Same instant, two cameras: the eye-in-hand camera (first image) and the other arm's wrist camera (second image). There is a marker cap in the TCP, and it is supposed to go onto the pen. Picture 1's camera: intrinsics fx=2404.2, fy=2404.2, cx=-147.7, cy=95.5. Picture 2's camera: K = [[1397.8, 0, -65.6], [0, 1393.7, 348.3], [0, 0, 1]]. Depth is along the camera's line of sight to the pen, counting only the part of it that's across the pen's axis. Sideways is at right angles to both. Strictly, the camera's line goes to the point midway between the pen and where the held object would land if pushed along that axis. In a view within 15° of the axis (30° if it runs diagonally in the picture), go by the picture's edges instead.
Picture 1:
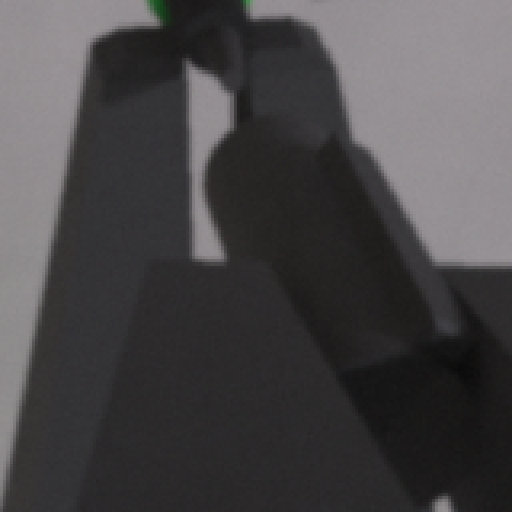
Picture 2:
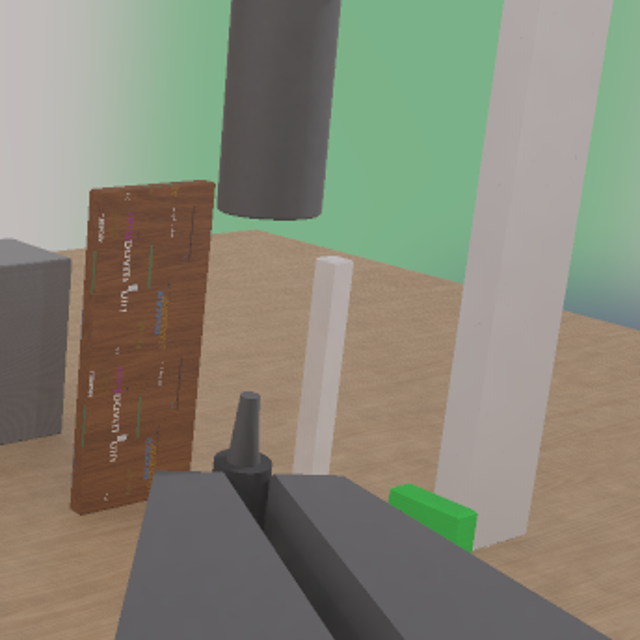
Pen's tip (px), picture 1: (232, 81)
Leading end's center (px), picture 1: (273, 179)
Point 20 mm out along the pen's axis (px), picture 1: (267, 183)
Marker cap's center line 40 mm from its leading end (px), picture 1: (370, 398)
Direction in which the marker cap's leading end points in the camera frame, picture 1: [0.01, -0.32, 0.95]
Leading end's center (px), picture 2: (268, 212)
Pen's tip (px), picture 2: (250, 395)
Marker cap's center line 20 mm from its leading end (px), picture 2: (283, 29)
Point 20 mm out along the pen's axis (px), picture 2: (268, 231)
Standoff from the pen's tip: 21.9 mm
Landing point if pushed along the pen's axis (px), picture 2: (249, 390)
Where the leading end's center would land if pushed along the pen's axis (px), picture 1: (233, 67)
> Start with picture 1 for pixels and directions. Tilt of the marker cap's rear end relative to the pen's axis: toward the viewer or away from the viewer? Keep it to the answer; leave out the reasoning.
Toward
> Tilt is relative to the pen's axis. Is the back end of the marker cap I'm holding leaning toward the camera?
Yes.
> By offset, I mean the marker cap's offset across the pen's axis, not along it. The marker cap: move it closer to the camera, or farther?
Farther
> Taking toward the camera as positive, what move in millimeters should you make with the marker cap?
-1.3 mm
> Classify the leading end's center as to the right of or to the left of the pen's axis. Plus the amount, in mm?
Right, 0.5 mm
